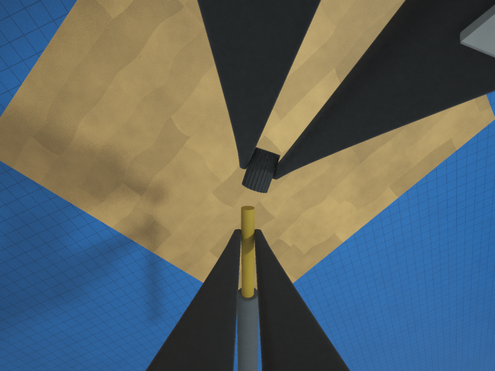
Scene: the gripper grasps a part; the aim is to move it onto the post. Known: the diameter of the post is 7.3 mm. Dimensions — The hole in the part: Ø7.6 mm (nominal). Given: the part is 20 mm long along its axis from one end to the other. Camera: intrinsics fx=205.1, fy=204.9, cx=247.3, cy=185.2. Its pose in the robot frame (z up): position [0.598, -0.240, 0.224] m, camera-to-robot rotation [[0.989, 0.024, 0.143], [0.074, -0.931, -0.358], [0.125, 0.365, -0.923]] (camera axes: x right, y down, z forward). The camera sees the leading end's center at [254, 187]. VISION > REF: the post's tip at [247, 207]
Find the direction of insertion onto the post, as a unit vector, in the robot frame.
[0.05, -0.99, 0.15]
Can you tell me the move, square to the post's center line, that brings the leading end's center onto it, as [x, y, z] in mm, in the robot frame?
[-3.5, -0.3, -0.5]
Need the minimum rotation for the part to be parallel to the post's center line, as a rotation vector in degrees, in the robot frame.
[-2, 3, 18]
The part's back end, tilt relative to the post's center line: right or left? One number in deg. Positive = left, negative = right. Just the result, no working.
-18
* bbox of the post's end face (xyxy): [241, 205, 254, 210]
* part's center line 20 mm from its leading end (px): [267, 151]
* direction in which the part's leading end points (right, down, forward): [-0.31, 0.93, 0.20]
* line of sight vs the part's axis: 78 degrees
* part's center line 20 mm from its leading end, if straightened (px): [254, 149]
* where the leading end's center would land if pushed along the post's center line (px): [254, 207]
